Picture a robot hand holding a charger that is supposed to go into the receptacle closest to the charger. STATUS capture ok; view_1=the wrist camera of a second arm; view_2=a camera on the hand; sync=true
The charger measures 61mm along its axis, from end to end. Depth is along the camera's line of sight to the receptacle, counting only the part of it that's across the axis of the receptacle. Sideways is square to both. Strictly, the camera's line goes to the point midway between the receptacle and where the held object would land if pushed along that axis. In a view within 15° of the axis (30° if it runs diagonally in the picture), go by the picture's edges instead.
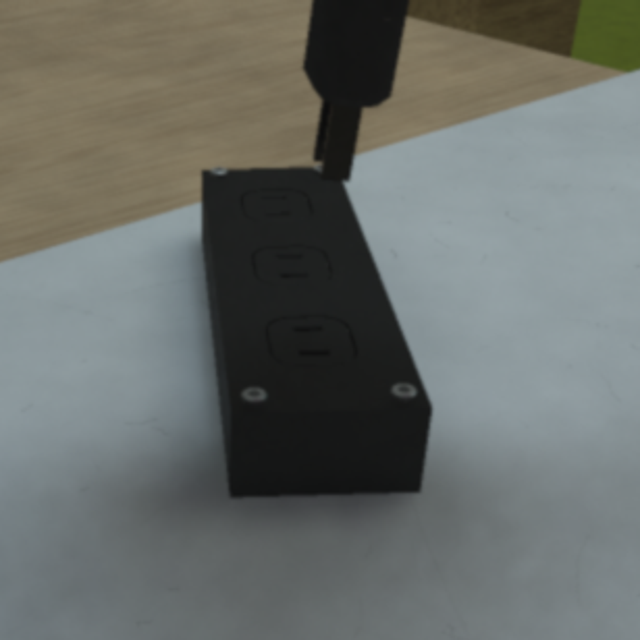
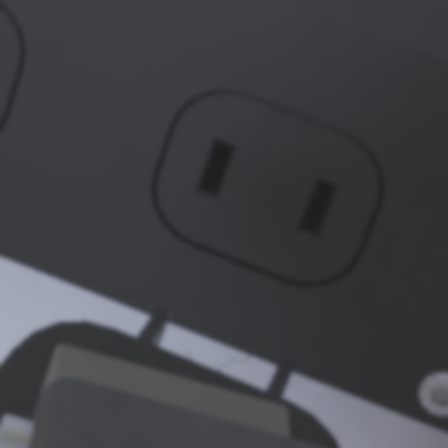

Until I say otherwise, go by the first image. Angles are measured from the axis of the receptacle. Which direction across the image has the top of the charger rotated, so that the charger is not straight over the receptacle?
Right
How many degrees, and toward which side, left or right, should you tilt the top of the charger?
5.6 degrees, left
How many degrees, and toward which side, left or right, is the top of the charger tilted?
5.6 degrees, right
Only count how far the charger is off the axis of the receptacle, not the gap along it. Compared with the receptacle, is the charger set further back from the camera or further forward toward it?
Further forward
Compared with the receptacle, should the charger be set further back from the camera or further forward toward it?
Further back
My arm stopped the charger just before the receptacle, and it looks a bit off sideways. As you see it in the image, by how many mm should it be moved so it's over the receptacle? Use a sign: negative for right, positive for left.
+2.0 mm
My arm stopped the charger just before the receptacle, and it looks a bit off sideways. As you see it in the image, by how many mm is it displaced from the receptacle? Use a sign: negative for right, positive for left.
-2.0 mm
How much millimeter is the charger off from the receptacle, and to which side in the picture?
2.0 mm to the right
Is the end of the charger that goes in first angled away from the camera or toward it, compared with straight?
toward
